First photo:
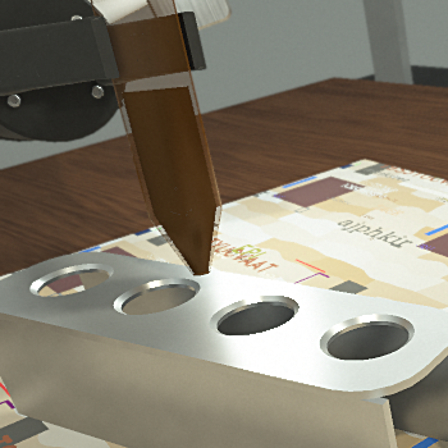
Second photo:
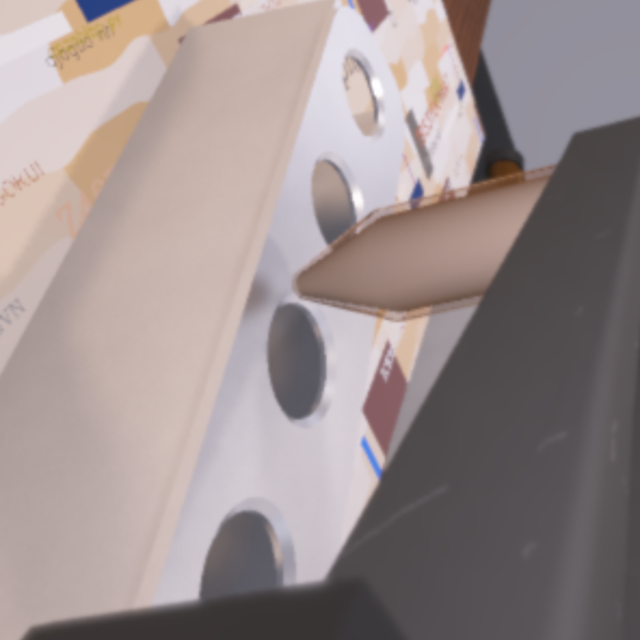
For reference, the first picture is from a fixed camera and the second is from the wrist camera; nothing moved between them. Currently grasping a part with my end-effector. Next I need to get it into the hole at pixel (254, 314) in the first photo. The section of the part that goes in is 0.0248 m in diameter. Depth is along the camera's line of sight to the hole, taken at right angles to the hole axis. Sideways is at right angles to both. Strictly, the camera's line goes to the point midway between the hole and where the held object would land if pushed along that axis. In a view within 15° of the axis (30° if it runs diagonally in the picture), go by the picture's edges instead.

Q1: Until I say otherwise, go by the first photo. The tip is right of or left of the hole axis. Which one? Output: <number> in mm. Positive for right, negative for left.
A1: -13.3

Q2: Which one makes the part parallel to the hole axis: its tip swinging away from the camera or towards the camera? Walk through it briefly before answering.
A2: Tip at (201, 273)
50 mm back along its center line: (166, 132)
If it were straight, that would be at (159, 136)
The difference has a component of 4.6 px away from the camera
At about 0.65 px/mm, that's 4.6 / 0.65 = 7.1 mm
Its rear end leans asin(7.1 / 50) = 8° that way, so its tip points towards the camera
Answer: Away

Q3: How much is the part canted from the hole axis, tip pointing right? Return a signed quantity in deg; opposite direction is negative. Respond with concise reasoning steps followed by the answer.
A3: Tip at (201, 273)
50 mm back along its center line: (166, 132)
If it were straight, that would be at (159, 136)
The difference has a component of 7.3 px right
At about 3.14 px/mm, that's 7.3 / 3.14 = 2.3 mm
Its rear end leans asin(2.3 / 50) = 3° that way, so its tip points left
Answer: -3

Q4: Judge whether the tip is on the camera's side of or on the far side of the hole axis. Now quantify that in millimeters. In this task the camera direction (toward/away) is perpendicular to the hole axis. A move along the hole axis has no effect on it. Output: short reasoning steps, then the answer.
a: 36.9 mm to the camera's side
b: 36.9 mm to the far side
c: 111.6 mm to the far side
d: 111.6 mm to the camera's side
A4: The first photo: tip at (201, 273), hole at (254, 314)
The second photo: tip at (301, 285), hole at (339, 205)
Let g be the gap along the axis, d the offset away from the first photo's camera, and s the offset to the right in the first photo
s ≈ -13.3 mm
In the first photo it looks 18.8 mm out along the axis: 0.91 g + 0.41 d + 0.01 s = 18.8
In the second photo it looks -11.1 mm out along the axis: 0.91 g - 0.41 d - 0.02 s = -11.1
Solving: g = 4.2 mm, d = 36.9 mm
Answer: b
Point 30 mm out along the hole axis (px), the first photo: (231, 230)
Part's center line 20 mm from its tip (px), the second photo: (382, 266)
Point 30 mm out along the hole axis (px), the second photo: (448, 182)
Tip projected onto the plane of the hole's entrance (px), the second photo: (283, 288)
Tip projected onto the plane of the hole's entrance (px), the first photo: (204, 283)
